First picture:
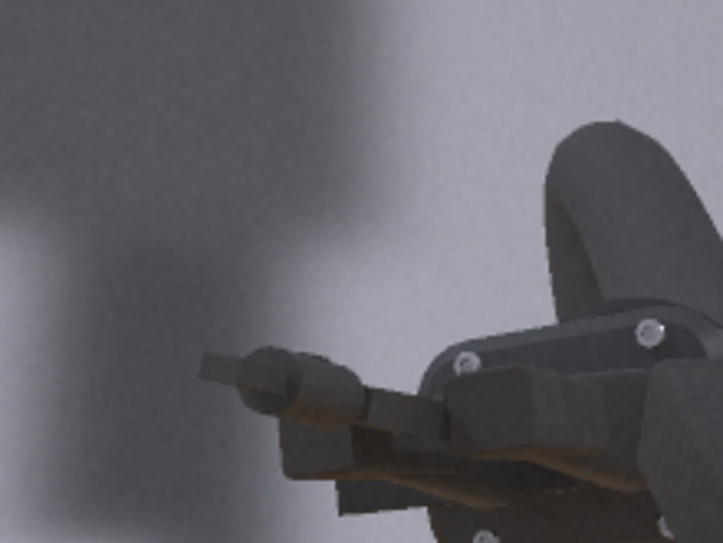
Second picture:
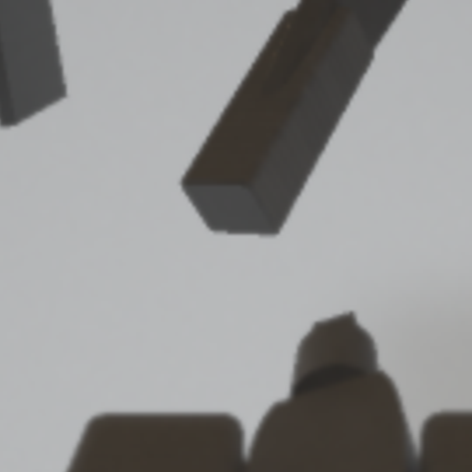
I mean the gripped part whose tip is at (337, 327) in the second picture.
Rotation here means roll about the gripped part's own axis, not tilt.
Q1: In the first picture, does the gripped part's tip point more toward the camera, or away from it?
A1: Toward
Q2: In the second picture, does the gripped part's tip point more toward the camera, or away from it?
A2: Away
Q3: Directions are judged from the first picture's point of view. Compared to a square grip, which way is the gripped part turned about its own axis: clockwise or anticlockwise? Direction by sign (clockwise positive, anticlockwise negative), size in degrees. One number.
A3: 18
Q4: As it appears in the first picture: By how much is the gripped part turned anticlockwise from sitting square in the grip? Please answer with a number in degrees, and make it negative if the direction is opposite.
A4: -18
